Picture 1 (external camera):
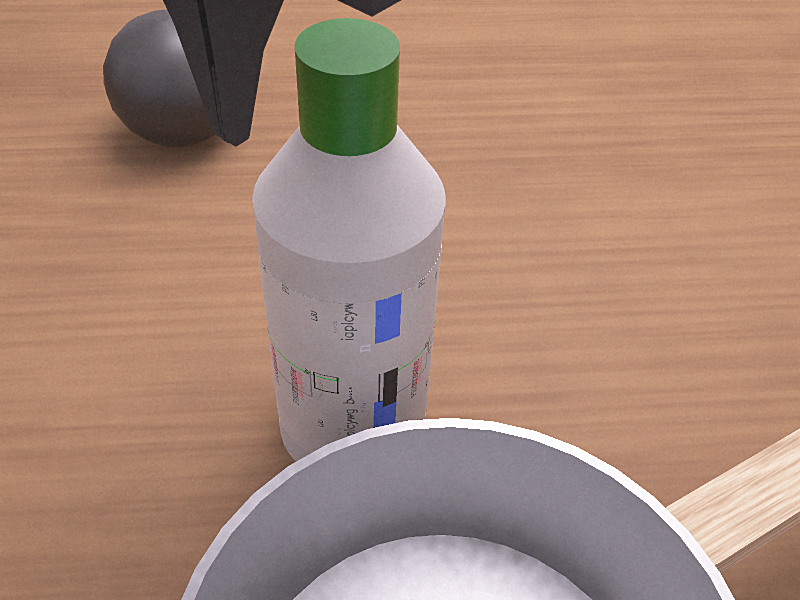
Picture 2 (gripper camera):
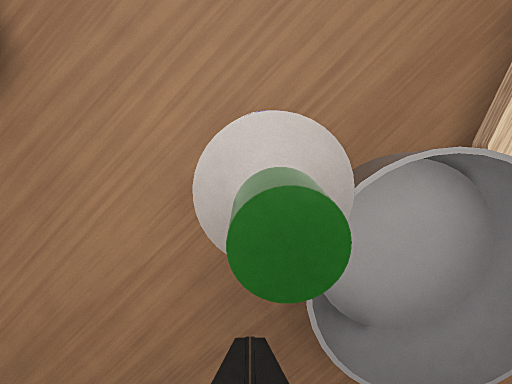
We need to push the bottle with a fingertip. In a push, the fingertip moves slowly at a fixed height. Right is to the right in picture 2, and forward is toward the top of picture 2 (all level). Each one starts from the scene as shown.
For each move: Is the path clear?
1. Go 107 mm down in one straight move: No
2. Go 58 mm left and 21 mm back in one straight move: Yes
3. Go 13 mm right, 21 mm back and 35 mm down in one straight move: Yes
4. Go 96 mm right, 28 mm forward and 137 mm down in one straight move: No
